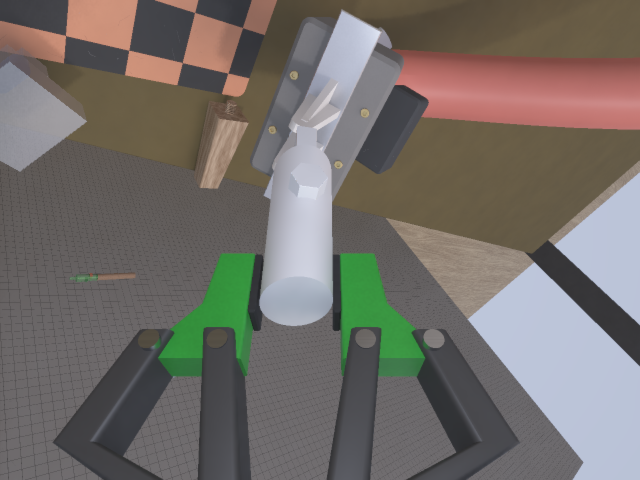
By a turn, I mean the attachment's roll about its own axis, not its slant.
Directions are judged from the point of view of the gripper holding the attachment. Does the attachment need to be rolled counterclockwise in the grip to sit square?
yes
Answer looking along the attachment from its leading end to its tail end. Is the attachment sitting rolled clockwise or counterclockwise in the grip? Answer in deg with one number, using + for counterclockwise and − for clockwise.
11
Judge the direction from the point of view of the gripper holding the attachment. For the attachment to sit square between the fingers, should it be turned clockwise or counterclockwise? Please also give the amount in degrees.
counterclockwise, 11°
